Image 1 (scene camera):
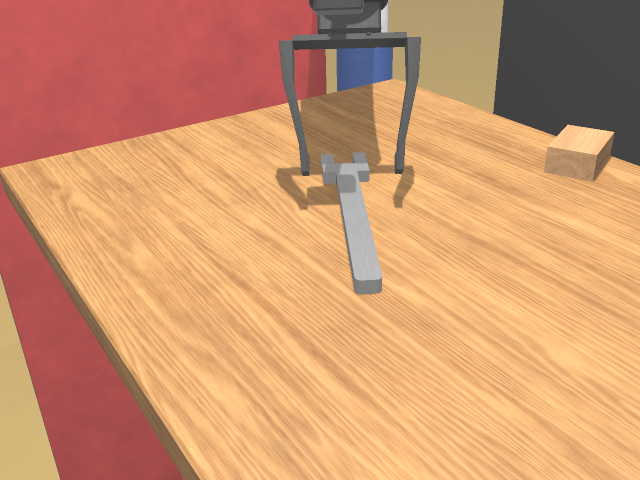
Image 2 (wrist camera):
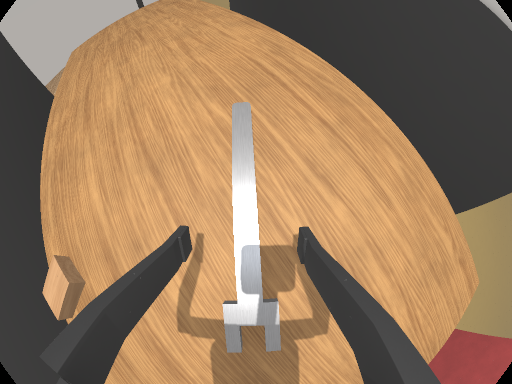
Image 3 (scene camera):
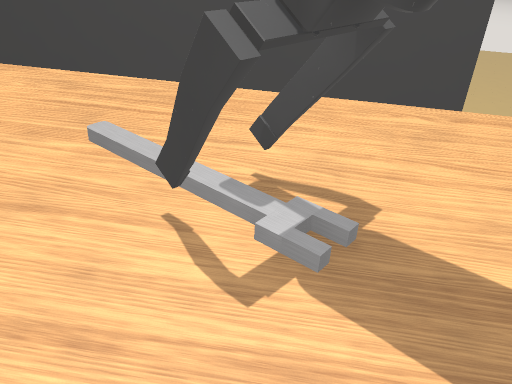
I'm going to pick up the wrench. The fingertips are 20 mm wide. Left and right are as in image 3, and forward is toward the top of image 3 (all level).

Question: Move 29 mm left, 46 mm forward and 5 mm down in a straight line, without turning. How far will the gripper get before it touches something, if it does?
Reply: All the way
